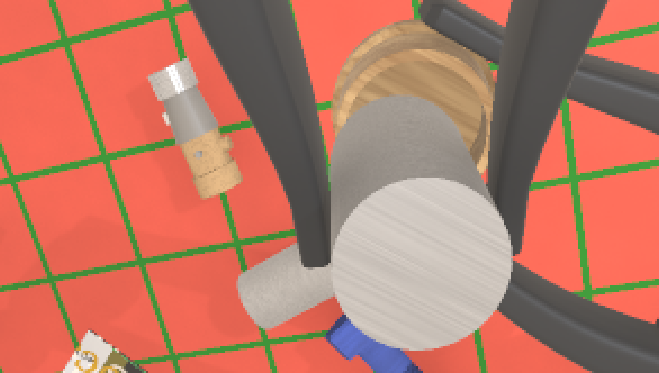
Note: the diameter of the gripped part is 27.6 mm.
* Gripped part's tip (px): (397, 165)
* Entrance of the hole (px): (415, 135)
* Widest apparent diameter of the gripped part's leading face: 139 px
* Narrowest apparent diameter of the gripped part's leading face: 132 px
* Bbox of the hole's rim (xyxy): [345, 61, 486, 203]
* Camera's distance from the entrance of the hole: 23.1 cm
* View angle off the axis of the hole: 17°
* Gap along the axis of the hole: 18.0 mm
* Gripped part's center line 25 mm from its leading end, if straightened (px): (398, 211)
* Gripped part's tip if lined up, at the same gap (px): (416, 162)
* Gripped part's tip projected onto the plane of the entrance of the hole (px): (397, 138)
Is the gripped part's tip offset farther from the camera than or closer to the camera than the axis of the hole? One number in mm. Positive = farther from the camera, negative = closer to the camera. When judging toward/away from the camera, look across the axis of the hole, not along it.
0.3
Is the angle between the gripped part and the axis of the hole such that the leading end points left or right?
Left
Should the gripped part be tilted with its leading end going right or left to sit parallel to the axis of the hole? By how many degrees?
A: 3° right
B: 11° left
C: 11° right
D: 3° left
A
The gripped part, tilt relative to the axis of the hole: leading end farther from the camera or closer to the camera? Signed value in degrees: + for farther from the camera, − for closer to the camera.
4
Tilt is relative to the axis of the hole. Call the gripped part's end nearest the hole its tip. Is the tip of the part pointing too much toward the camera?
No
